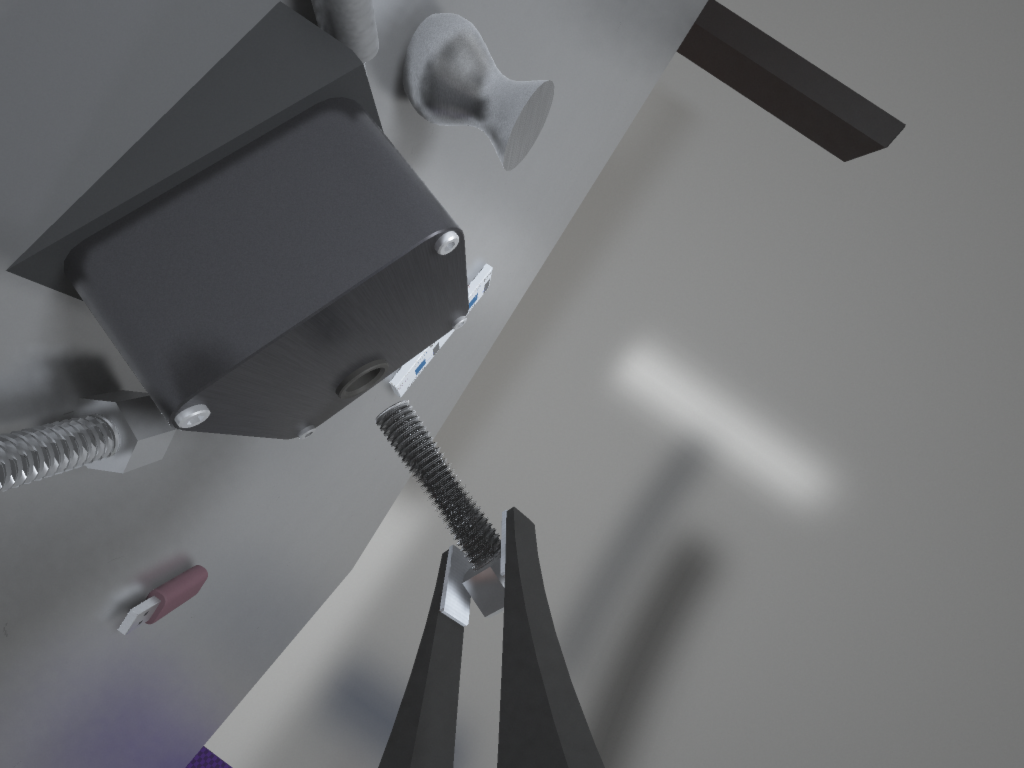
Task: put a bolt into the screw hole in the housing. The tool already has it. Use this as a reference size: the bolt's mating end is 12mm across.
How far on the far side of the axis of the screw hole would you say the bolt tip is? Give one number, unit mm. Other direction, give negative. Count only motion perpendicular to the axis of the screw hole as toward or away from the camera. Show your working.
Tip at (391, 410), screw hole at (365, 382)
Gap along the axis ≈ 12.7 mm
Pushed straight in, it lands at (366, 377)
Its miss has a component of 3.1 px towards the camera
Scale that way ≈ 0.93 px/mm
Offset = 3.1 / 0.93 = 3.3 mm
Answer: -3.3

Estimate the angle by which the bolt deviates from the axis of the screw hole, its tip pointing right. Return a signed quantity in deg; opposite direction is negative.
+3
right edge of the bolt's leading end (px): (407, 400)
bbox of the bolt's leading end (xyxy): [374, 399, 407, 421]
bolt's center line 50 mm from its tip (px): (486, 551)
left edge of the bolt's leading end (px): (374, 421)
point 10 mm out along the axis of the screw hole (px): (384, 407)
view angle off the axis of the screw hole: 74°
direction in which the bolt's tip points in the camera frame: [-0.58, -0.81, 0.11]
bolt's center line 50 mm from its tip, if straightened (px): (492, 545)
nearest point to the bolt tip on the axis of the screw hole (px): (389, 414)
